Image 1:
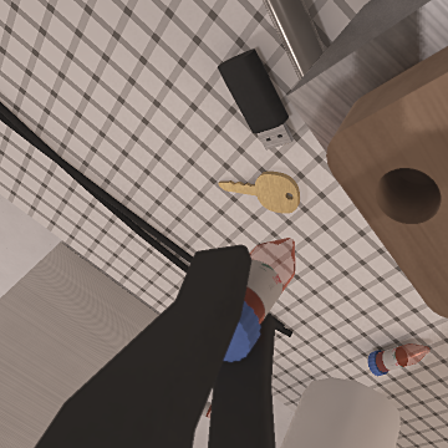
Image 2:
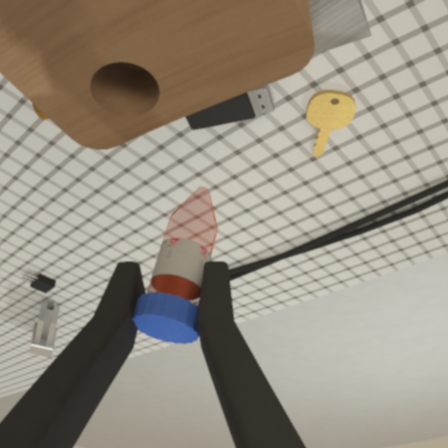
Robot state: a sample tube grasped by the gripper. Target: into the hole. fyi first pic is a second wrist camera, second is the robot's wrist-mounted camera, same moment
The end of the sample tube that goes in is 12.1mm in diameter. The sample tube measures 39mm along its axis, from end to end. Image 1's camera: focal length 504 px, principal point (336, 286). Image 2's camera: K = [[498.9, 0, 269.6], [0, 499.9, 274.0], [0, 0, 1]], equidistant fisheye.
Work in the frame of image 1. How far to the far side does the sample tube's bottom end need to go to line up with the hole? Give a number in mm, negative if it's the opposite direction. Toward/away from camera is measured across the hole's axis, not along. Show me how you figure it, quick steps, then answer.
Image 1: leading end at (289, 242), hole at (407, 197)
Image 2: leading end at (203, 190), hole at (124, 90)
Let g be the gap along the axis, d the offset away from image 1's camera, and s the offset to the right in image 1
s ≈ -21.2 mm
In image 1 it looks 21.1 mm out along the axis: 0.58 g + 0.8 d + 0.13 s = 21.1
In image 2 it looks 26.1 mm across the axis (right is positive): 0.99 d + 0.11 s = 26.1
Solving: g = 1.5 mm, d = 28.7 mm
=> -28.7
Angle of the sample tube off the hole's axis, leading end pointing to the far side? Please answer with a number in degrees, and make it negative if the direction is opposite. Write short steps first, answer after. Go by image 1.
If it were straight, the sample tube would be seen about 46° from end-on
It's seen about 39° from end-on
Its back end leans 46 - 39 = 7° to the near side, so its leading end points to the far side
=> 7
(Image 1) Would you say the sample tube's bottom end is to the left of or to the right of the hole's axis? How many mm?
21.2 mm left
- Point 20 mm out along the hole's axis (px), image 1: (387, 252)
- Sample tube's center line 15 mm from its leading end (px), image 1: (265, 272)
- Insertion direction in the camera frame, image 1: [0.30, -0.68, 0.67]
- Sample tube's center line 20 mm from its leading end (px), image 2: (184, 256)
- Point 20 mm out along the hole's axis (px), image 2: (105, 159)
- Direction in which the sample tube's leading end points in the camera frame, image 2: [0.15, -0.86, 0.49]
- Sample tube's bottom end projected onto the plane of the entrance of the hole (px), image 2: (204, 186)
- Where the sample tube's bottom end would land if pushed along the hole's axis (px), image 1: (291, 239)
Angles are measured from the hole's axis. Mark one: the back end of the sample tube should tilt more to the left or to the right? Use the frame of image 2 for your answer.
right
